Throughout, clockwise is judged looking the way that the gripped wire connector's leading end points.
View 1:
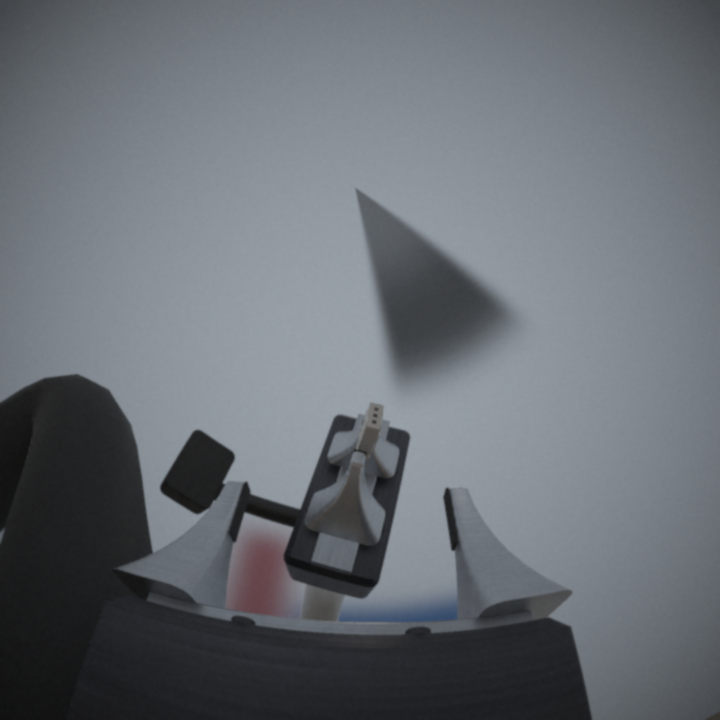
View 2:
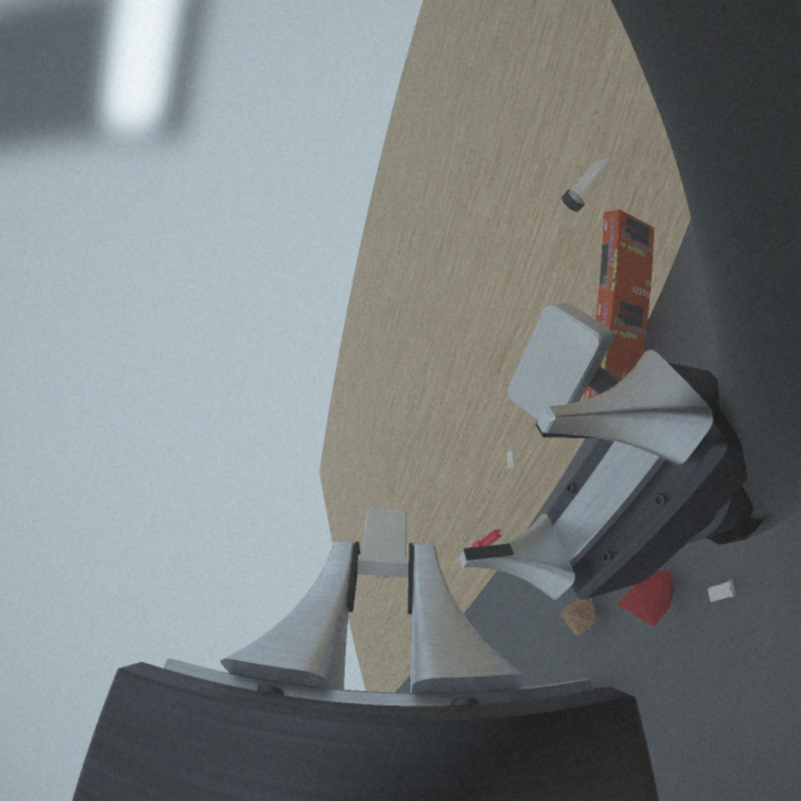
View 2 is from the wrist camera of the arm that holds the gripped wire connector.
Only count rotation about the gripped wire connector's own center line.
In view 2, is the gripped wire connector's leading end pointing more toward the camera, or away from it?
away
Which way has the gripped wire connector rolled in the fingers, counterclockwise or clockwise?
clockwise
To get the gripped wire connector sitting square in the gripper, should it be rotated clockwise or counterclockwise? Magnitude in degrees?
counterclockwise, 5°
